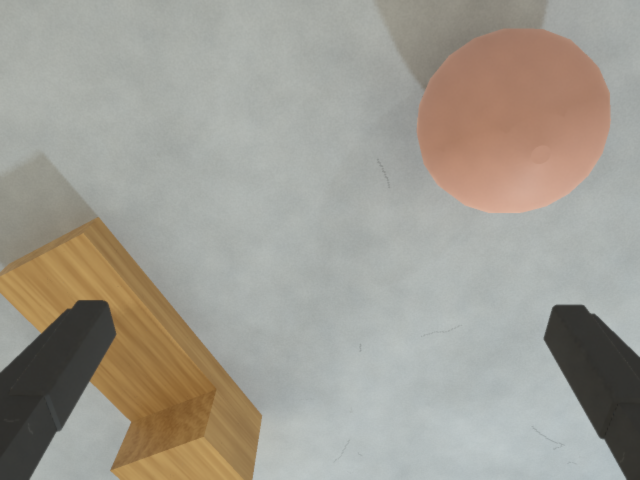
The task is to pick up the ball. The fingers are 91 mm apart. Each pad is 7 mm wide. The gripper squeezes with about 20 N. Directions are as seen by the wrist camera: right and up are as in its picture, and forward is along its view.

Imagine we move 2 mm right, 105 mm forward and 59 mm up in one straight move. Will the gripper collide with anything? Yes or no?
Yes

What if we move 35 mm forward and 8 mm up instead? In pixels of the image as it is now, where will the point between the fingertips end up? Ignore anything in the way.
[326, 271]

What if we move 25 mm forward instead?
[326, 304]

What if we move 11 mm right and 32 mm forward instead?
[367, 300]

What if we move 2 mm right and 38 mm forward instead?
[333, 298]
